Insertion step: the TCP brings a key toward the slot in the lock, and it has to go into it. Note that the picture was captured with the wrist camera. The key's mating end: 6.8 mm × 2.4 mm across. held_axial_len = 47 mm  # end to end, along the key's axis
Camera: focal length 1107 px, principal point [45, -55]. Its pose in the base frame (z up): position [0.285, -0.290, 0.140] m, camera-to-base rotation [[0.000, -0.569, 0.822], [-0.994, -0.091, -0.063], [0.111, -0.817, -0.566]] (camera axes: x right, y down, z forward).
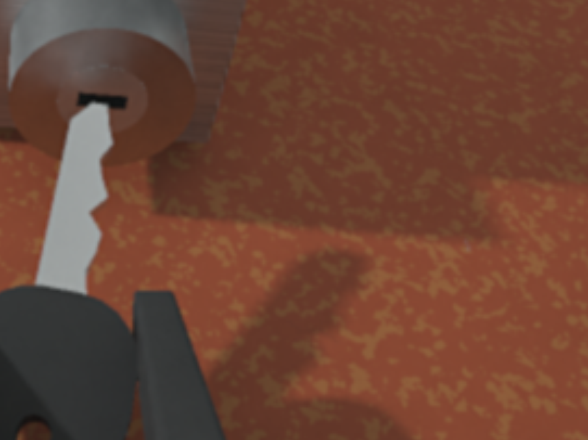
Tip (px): [99, 108]
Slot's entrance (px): [102, 100]
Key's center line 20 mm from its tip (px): [72, 245]
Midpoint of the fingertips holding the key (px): [45, 316]
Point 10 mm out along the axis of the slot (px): [105, 152]
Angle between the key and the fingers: 40.6°
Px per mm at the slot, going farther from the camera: 5.3
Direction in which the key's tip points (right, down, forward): [0.20, -0.78, 0.59]
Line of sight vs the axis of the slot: 42.8°
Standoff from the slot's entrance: 4 mm
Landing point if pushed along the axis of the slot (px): [98, 89]
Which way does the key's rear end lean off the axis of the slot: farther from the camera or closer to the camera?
Farther
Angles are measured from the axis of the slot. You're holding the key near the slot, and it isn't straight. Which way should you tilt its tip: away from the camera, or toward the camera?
away
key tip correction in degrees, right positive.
-13.0
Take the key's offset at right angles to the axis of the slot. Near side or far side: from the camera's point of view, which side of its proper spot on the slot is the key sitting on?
Near side
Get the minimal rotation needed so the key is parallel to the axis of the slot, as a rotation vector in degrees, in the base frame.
[0, 19, 10]
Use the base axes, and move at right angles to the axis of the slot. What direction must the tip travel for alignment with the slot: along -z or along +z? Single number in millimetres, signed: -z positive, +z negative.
2
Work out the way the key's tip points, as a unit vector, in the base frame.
[0.93, -0.17, 0.33]
